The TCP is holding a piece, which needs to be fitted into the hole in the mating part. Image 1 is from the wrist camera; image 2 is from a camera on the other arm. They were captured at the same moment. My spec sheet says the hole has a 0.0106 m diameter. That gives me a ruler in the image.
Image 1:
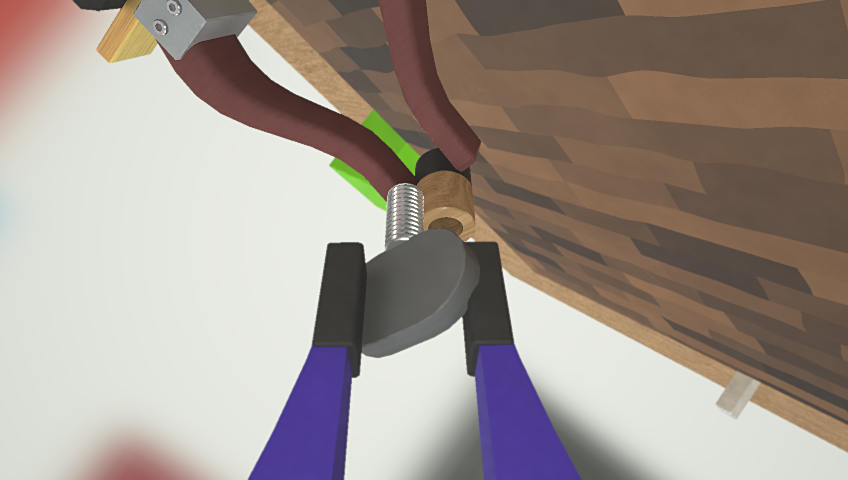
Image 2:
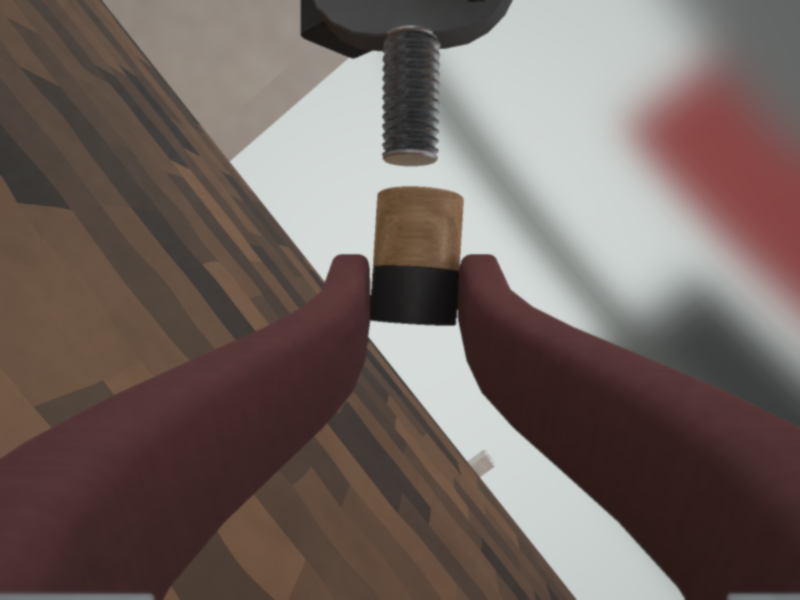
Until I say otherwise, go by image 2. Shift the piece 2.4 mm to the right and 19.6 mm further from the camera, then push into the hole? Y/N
No. Swing the piece's rear end 3° to the right and 2° further from the camera, pivoting on its leading end. Then make that move, and slide it straight in.
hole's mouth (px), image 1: [445, 229]
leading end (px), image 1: [405, 195]
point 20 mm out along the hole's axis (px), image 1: [448, 284]
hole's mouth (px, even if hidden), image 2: [420, 195]
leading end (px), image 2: [410, 160]
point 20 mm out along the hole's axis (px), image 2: [426, 100]
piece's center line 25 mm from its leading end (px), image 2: [411, 11]
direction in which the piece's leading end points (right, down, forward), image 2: [-0.01, 1.00, 0.05]
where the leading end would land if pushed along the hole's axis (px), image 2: [409, 171]
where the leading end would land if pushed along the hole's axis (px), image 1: [405, 191]

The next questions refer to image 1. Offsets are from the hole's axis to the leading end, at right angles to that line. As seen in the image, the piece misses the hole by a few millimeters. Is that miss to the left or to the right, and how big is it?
To the left, 11.3 mm

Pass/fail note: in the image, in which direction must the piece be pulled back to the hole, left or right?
Right
